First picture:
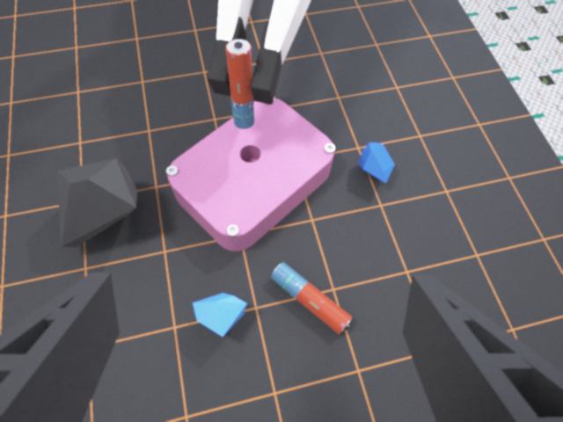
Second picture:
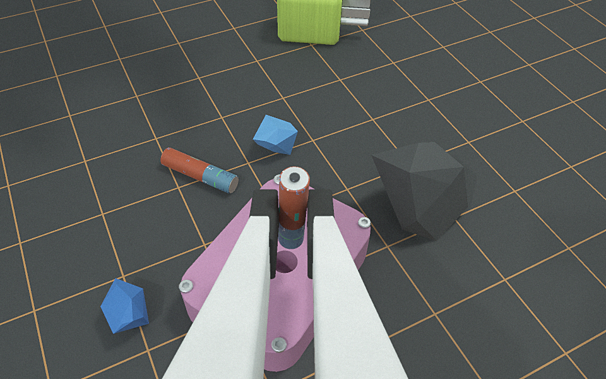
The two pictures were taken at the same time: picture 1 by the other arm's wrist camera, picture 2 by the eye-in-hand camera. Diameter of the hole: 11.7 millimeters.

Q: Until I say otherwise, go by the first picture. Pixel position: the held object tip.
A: [244, 122]
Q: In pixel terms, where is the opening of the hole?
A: [250, 153]
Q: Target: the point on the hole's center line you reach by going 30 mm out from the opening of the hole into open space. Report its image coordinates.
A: [247, 118]
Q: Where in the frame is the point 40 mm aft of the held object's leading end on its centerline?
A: [239, 54]
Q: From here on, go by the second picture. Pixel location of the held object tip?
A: [290, 238]
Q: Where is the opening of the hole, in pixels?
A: [284, 261]
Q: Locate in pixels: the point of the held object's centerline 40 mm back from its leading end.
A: [294, 184]
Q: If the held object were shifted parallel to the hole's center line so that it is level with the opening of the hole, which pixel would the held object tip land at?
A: [290, 267]
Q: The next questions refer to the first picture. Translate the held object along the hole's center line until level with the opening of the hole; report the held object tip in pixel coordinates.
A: [246, 148]
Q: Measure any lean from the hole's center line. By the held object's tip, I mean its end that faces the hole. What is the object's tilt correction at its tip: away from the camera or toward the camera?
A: The tip needs 7° away from the camera.
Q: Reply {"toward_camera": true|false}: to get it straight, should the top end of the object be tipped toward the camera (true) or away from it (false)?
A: {"toward_camera": true}
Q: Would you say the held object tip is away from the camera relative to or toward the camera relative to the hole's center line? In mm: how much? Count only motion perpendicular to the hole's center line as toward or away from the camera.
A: Away, 3.6 mm
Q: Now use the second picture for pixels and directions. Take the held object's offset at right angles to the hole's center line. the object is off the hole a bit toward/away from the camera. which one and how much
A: toward, 2.9 mm
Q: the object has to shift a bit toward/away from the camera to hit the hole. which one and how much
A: away, 2.9 mm
